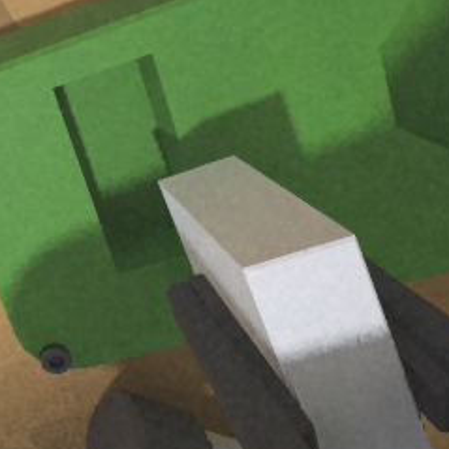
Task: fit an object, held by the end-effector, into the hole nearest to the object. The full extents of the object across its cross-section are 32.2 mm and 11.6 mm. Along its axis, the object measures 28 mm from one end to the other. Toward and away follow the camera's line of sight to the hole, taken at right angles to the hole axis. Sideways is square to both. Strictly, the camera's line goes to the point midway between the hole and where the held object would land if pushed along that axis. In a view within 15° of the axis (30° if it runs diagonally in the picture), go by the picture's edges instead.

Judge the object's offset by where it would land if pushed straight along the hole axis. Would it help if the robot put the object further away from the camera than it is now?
No
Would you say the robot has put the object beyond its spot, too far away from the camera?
Yes
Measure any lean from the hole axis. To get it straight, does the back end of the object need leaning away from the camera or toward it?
Away from the camera
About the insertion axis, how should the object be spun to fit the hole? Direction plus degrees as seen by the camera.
CW 2°
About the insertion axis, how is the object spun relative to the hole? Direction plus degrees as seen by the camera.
CCW 2°
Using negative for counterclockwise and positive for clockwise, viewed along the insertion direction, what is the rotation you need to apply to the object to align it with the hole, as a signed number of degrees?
+2°
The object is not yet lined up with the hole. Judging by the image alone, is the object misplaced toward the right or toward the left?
Toward the right
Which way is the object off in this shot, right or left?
It's off to the right.
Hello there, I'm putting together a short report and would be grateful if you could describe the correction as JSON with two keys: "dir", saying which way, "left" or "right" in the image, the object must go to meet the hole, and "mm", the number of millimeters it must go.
{"dir": "left", "mm": 1.6}
